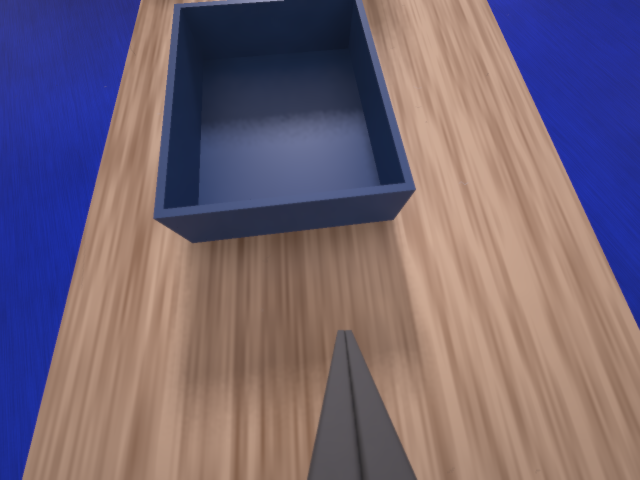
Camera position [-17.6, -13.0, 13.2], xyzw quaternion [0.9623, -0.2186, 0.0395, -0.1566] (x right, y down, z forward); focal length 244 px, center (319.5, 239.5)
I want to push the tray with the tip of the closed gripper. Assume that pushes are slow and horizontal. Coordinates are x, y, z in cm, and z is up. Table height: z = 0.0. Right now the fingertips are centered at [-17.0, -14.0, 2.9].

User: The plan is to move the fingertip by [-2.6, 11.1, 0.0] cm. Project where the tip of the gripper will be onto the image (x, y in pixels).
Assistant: [195, 150]

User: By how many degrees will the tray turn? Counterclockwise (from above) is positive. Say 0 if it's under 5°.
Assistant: -23
